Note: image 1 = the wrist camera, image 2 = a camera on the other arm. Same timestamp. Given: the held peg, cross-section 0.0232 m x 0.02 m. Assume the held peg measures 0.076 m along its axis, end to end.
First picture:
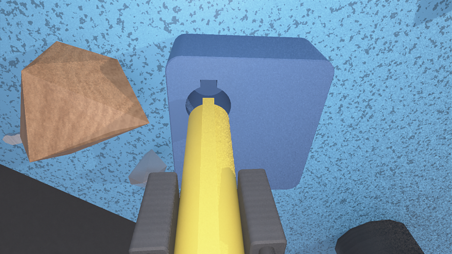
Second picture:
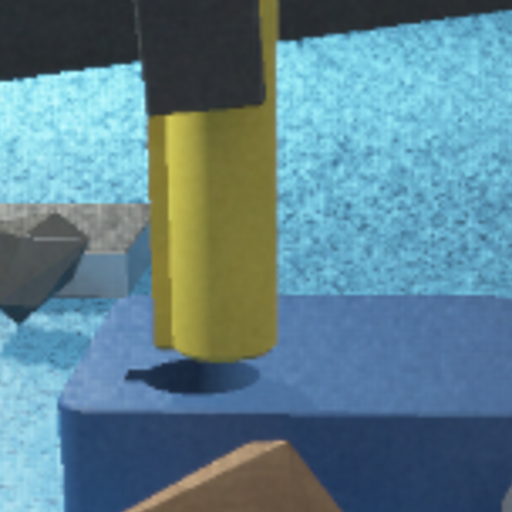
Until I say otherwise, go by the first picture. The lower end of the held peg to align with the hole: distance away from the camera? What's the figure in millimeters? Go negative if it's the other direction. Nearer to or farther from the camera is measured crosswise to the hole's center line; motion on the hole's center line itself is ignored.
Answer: -4.5
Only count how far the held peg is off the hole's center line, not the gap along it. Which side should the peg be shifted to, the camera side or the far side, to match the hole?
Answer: The camera side, 4.5 mm.
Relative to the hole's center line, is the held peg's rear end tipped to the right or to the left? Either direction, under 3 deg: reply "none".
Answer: none
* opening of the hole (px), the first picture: (208, 106)
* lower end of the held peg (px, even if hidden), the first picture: (208, 119)
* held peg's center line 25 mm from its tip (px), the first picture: (209, 153)
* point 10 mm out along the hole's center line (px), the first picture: (208, 117)
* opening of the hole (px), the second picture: (201, 375)
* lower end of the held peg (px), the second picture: (224, 348)
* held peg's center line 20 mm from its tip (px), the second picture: (223, 243)
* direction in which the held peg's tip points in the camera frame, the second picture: [0.03, 0.91, 0.41]
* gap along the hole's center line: 5.3 mm
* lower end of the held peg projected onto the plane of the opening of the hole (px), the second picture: (225, 375)
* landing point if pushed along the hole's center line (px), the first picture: (208, 114)
